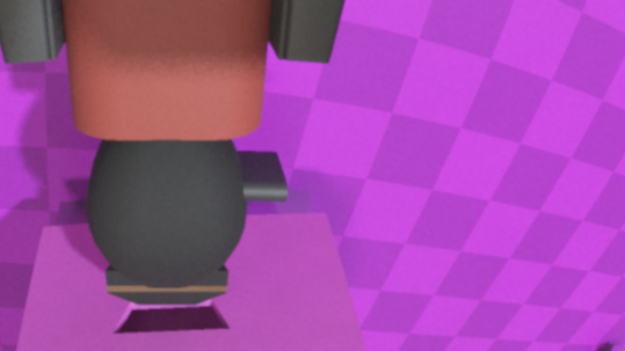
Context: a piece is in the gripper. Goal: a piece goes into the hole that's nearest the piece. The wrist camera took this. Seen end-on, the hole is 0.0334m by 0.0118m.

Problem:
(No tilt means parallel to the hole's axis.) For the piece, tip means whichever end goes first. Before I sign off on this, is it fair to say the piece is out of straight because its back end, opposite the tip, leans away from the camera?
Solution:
Yes

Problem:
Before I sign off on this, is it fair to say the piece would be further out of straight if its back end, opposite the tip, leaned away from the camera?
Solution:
Yes

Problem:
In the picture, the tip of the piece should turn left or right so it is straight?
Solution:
right

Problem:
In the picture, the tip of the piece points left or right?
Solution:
left

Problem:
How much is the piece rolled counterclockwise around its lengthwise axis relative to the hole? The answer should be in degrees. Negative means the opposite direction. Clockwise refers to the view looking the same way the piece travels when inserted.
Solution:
0.0

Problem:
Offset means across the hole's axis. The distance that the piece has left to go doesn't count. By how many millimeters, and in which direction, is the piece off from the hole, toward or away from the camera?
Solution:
4 mm away from the camera

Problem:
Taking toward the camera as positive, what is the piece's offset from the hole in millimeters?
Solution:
-4 mm

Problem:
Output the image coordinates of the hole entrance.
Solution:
[171, 315]

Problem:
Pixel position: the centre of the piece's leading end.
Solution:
[166, 298]

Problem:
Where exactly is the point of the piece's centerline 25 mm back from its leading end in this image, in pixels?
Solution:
[166, 228]

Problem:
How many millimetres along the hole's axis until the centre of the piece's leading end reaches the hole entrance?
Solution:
3 mm

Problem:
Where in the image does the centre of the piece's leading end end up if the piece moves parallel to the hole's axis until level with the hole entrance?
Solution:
[167, 306]

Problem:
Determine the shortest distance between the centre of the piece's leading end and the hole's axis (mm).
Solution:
4
